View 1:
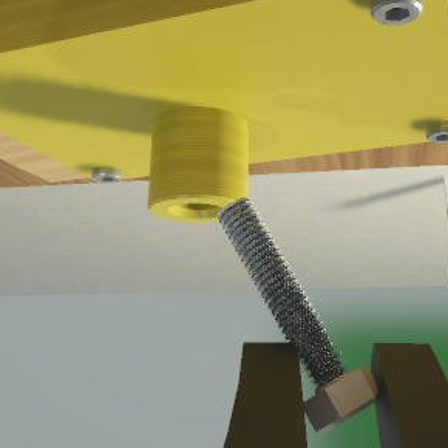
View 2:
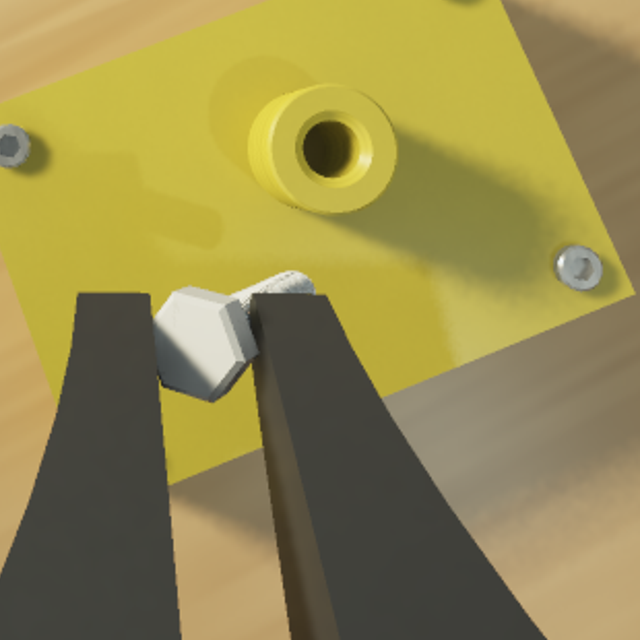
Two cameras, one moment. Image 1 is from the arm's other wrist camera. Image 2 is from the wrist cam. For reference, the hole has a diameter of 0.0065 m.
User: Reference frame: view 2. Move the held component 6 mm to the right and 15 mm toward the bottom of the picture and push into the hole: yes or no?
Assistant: No. That move goes the wrong way. Swing the held component's back end 29° to the right, pivoting on its tip. Move the held component 6 mm to the right and 15 mm toward the top of the picture. Then guide it straight in.
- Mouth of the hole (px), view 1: (197, 211)
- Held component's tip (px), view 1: (233, 207)
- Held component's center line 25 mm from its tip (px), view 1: (339, 393)
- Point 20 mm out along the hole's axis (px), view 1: (192, 354)
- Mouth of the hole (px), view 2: (333, 149)
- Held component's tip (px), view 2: (294, 294)
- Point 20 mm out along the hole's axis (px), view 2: (389, 147)
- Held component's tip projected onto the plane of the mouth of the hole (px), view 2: (287, 289)
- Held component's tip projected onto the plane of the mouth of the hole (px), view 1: (233, 179)
